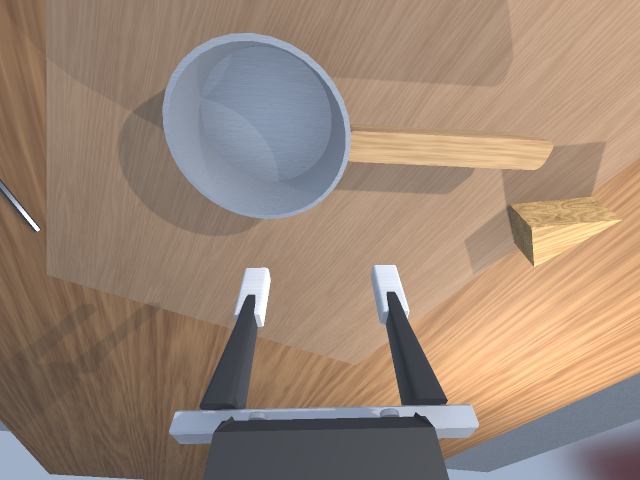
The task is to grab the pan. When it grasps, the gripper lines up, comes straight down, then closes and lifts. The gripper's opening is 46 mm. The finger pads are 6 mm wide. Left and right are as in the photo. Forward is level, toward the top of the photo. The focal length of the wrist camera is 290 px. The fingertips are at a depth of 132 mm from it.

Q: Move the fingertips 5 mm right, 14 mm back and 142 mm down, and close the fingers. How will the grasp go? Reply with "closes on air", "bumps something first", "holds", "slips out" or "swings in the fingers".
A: swings in the fingers

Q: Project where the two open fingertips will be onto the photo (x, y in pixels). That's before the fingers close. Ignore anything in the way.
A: [296, 164] and [350, 162]

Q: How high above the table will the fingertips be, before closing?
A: 8 mm
